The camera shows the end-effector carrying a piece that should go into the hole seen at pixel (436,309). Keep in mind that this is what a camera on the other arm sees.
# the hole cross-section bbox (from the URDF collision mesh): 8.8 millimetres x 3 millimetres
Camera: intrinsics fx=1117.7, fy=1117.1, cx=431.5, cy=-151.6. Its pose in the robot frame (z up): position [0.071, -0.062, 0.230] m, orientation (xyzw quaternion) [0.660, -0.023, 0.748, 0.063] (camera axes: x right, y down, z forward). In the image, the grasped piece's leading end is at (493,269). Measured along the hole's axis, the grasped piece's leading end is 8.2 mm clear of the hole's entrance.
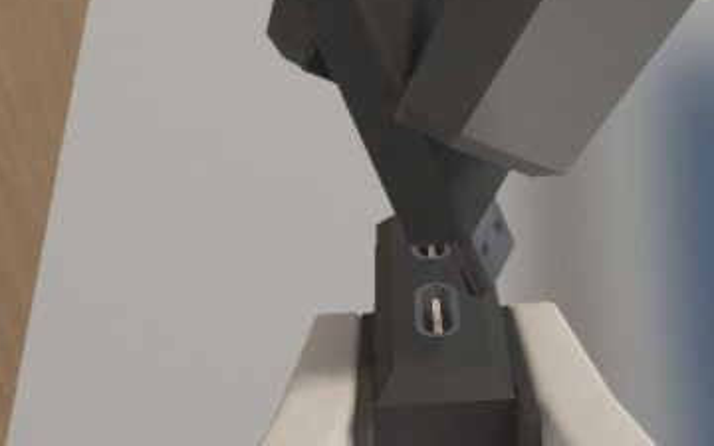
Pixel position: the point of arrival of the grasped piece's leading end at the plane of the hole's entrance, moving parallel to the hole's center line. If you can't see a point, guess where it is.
(495,352)

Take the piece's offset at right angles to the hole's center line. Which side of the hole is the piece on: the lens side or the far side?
the lens side

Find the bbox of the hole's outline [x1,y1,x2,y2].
[421, 287, 453, 333]

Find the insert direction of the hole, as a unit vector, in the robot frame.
[0.00, -1.00, 0.10]

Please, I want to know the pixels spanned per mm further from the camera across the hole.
5.3

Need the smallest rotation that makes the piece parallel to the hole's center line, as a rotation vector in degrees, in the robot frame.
[21, 0, 1]

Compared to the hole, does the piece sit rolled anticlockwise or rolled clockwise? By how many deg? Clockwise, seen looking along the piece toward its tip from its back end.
clockwise, 28 degrees

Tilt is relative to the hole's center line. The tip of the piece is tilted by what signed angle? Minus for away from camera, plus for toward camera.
-2°

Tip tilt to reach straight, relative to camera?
2° toward the camera.

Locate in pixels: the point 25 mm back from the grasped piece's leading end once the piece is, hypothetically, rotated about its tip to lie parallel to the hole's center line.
(486,7)

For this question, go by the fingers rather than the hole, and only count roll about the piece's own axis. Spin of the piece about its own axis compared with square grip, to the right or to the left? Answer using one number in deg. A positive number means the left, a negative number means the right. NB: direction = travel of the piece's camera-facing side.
-27

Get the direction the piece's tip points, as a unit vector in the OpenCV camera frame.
[0.38, 0.91, 0.15]

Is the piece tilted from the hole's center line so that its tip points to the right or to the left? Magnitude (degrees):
right, 21 degrees

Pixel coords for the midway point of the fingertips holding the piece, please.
(401,114)

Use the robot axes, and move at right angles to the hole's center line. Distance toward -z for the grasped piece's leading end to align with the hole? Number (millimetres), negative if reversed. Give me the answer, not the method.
4

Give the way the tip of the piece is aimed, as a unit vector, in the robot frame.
[-0.01, -0.90, 0.44]

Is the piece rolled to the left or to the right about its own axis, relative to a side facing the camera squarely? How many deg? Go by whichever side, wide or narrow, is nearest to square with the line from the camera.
left, 34 degrees
